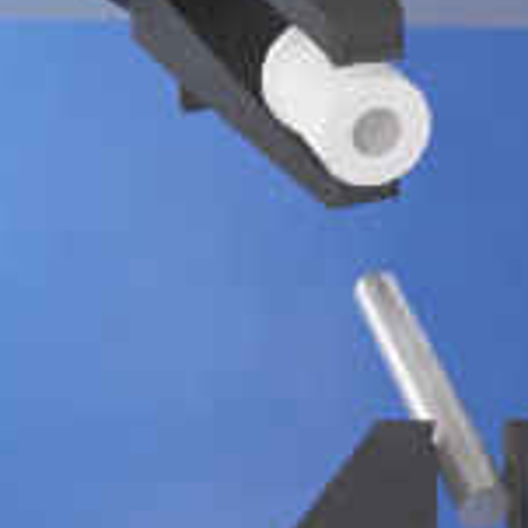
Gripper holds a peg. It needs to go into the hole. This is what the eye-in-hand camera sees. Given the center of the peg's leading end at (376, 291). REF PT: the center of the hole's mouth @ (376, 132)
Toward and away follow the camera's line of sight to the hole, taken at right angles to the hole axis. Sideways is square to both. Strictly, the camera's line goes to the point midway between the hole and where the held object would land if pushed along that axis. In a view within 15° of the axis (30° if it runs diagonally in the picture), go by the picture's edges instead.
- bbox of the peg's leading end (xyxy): [355, 272, 397, 309]
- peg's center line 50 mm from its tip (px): (464, 464)
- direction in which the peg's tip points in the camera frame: [-0.27, -0.30, 0.92]
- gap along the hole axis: 1.1 mm
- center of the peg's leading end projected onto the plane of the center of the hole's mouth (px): (374, 288)
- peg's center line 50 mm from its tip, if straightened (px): (501, 454)
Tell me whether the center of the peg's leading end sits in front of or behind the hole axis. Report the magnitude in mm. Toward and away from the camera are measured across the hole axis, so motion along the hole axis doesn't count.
behind, 24.4 mm
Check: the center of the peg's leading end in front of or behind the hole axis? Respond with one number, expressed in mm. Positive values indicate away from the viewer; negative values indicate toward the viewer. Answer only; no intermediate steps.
24.4
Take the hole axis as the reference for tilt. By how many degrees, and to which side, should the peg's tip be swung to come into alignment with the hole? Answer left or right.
5.5 degrees, left
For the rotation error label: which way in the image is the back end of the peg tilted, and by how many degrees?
Left, 5.5°
